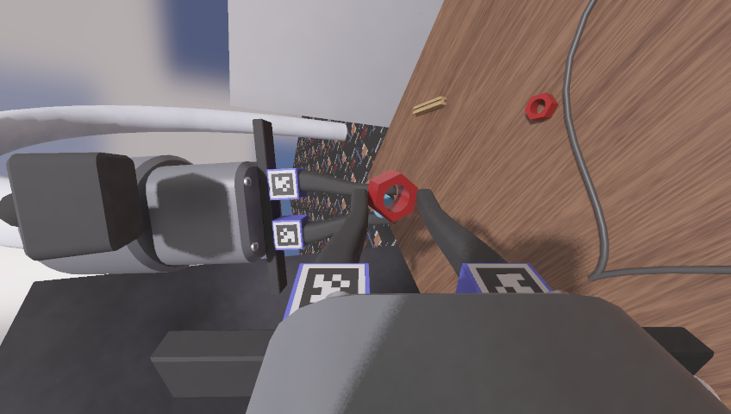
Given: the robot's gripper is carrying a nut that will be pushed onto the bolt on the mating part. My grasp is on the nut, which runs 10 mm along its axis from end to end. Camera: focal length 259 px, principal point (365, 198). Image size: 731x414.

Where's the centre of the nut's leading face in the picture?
(386, 192)

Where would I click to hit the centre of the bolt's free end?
(384, 207)

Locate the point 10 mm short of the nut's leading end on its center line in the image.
(396, 198)

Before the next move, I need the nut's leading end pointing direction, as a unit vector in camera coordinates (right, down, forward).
[-0.36, -0.27, 0.89]

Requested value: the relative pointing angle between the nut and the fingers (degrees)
23°

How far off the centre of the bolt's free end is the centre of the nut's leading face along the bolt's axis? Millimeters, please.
Can't tell exactly when looking along the axis: about 5 to 20 mm. A side view would settle it.

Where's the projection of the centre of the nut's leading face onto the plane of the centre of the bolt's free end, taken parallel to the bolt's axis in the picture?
(384, 190)

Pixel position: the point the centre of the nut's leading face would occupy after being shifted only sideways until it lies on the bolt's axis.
(387, 212)

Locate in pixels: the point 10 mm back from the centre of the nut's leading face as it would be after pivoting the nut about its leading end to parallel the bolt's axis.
(388, 195)

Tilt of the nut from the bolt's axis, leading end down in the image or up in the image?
up

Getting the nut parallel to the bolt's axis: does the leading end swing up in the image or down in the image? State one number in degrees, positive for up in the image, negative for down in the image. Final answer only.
-8

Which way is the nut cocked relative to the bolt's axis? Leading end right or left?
left

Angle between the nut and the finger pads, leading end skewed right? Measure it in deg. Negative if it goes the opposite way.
-20

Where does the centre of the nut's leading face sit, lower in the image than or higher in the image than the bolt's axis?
higher

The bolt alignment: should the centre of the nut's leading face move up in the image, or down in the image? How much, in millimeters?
down, 9 mm

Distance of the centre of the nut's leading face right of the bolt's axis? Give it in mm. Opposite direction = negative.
0
